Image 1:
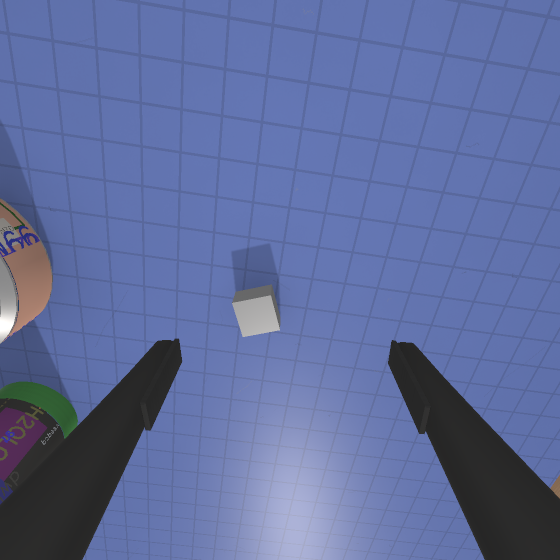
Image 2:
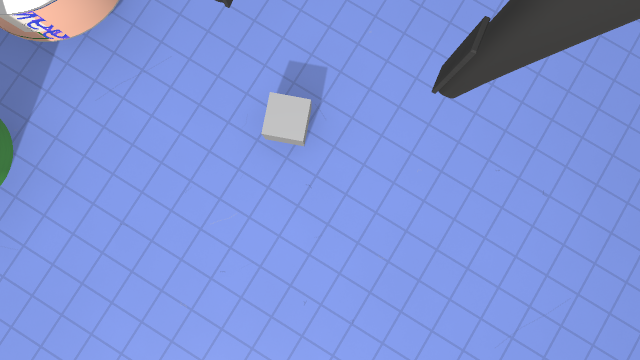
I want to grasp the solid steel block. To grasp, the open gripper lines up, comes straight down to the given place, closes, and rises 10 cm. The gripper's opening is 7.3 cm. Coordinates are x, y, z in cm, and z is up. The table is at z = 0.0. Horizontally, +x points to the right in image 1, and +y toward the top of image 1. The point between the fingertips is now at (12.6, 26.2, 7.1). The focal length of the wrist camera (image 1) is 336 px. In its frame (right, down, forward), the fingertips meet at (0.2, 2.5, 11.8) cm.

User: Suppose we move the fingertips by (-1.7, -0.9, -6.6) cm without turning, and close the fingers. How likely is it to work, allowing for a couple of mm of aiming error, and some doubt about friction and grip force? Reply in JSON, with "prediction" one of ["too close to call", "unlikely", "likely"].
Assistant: {"prediction": "likely"}
